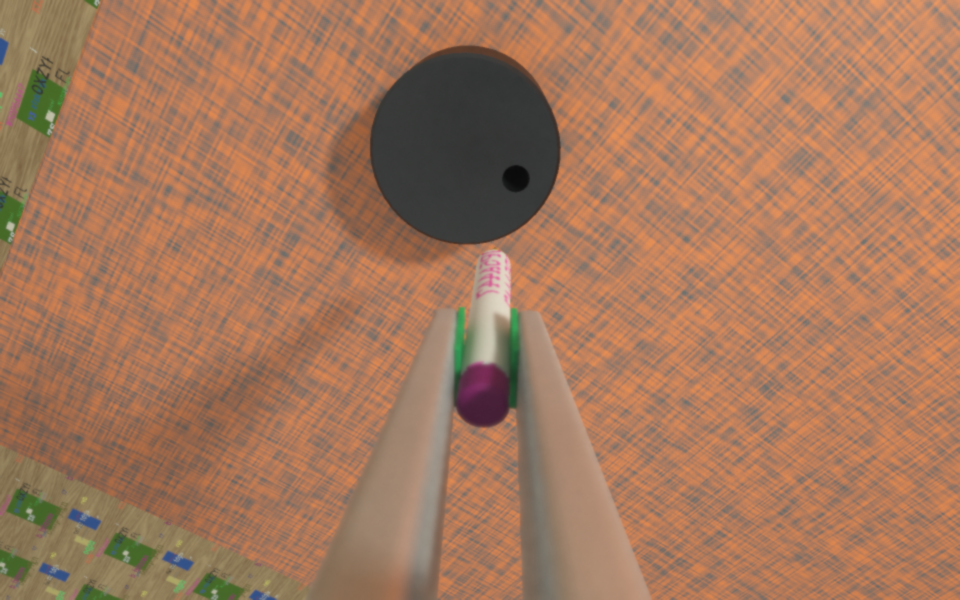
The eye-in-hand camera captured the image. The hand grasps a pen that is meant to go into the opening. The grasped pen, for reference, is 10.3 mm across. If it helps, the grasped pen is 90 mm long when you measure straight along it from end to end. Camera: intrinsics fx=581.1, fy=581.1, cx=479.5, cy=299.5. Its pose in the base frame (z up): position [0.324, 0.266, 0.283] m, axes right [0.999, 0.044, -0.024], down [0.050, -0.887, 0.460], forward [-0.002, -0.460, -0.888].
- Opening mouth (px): [515, 178]
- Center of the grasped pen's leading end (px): [494, 248]
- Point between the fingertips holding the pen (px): [487, 335]
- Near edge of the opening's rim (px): [515, 165]
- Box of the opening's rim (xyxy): [502, 165, 529, 192]
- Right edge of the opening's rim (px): [529, 178]
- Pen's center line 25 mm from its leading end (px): [492, 277]
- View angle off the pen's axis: 20 degrees
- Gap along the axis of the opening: 43.5 mm
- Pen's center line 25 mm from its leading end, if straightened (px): [494, 281]
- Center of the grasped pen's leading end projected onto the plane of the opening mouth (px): [495, 207]
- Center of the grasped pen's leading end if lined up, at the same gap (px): [520, 215]

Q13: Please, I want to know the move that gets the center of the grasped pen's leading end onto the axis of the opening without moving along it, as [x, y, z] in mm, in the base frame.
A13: [7.5, 11.8, 0.0]

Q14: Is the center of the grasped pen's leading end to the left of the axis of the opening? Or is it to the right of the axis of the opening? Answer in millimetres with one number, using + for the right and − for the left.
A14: -8.7

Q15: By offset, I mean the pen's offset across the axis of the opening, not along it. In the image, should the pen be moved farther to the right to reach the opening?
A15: Yes

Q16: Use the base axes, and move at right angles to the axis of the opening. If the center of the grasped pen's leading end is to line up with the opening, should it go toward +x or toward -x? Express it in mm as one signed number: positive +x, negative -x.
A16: +7.5

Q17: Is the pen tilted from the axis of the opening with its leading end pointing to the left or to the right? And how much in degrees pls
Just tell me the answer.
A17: 1 degree right

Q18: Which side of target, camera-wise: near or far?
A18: Far.

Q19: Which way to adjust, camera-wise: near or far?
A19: Near.

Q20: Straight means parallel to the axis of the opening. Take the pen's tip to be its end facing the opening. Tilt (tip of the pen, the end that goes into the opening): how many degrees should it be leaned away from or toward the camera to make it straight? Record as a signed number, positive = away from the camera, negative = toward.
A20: -3°

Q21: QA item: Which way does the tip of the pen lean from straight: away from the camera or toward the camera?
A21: The tip leans 3° away from the camera.

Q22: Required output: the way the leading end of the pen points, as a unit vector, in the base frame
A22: [0.03, -0.04, -1.00]

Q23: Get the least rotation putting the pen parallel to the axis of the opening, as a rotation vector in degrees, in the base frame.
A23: [2, 2, 0]
